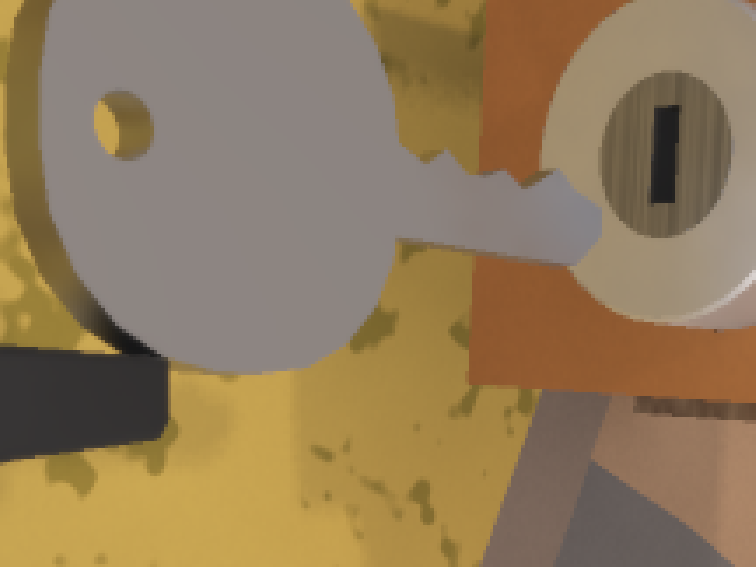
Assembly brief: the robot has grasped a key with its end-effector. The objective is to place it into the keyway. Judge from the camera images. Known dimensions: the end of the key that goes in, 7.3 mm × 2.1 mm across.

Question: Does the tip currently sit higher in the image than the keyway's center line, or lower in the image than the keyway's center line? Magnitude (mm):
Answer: 6 mm lower

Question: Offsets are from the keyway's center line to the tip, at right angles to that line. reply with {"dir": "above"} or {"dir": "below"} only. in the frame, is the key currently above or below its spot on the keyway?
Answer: {"dir": "below"}

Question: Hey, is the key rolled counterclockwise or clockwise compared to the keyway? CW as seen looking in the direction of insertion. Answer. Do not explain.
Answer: Counterclockwise

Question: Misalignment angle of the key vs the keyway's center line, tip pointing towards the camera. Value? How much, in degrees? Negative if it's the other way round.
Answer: 0

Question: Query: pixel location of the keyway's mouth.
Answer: (664, 155)

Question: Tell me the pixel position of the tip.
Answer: (590, 223)

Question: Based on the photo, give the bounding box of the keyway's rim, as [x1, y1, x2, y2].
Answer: [649, 105, 680, 203]

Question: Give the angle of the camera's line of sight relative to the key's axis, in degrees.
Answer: 40

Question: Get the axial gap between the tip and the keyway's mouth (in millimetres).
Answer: 8

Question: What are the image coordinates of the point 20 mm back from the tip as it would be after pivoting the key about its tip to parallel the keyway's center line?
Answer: (403, 190)

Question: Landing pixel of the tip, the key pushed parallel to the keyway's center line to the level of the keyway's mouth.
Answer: (655, 234)
